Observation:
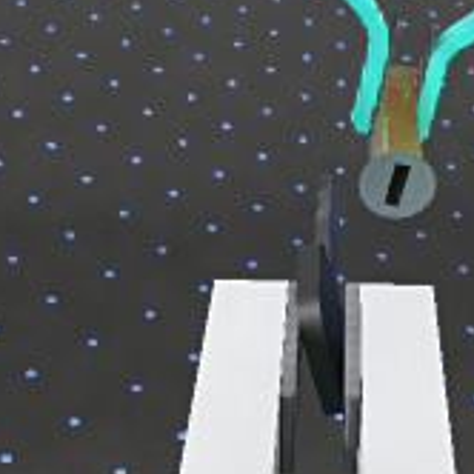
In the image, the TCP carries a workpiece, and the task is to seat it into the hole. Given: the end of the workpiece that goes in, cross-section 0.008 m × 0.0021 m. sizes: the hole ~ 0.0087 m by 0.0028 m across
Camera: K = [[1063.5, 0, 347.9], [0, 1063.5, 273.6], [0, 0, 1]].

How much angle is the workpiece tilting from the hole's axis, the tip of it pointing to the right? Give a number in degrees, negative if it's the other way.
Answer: 0
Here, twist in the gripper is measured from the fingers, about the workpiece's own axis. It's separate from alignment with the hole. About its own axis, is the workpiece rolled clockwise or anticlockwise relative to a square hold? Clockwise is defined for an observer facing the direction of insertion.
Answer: anticlockwise
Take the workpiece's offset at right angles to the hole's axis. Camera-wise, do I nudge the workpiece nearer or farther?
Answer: farther
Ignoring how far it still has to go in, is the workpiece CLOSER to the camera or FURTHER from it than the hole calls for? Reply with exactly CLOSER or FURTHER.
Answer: CLOSER
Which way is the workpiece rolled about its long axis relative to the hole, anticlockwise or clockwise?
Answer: anticlockwise
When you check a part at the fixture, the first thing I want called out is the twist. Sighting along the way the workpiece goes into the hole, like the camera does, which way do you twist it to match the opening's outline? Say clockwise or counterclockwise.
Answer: clockwise
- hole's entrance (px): (397, 185)
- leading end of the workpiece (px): (328, 180)
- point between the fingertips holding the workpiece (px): (323, 320)
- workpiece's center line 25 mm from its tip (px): (326, 256)
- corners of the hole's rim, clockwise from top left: (395, 163), (410, 166), (398, 206), (383, 203)
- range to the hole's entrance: 19.6 cm
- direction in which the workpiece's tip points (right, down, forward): [0.00, -0.56, 0.83]
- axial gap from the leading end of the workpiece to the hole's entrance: 4 mm
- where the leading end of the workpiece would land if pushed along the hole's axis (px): (329, 168)
